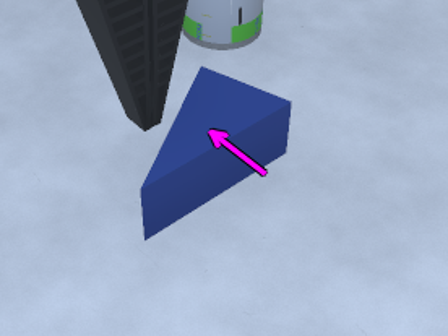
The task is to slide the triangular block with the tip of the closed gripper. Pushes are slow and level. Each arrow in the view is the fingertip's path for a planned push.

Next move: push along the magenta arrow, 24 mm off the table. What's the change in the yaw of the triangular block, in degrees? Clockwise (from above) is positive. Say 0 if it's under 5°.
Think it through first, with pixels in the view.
The push goes from (264, 172) to (211, 132).
In the view, it goes mostly left.
The center of mass is at (213, 142). Projected to the push's height, it's at (213, 133).
The push's line passes through the center of mass.
Pushing left, through the center of mass, slides it with almost no turn.
Answer: 0
